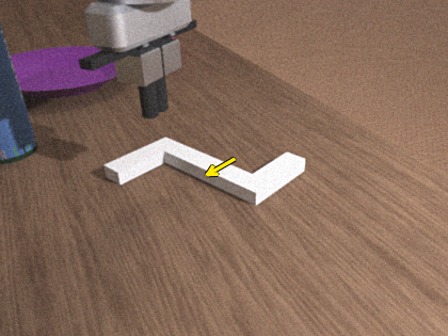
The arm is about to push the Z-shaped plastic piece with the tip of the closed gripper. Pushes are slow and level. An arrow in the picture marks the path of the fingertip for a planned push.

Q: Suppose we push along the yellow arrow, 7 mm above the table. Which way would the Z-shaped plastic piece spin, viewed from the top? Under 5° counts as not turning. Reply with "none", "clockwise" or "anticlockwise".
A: clockwise
